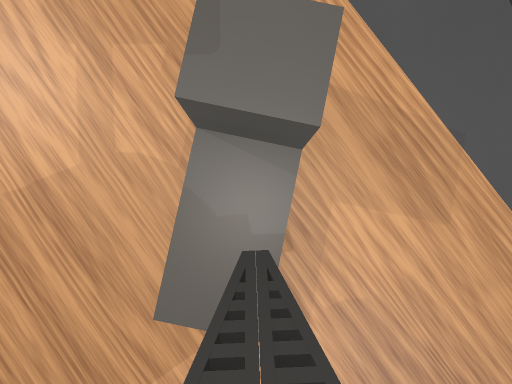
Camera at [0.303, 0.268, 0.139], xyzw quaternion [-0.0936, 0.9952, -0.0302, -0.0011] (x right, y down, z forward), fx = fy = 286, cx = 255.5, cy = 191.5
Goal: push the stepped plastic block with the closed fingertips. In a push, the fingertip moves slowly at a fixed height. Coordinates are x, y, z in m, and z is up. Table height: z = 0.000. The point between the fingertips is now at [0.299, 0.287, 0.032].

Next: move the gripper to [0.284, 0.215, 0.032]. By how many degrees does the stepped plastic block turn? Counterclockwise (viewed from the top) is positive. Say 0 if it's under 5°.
24
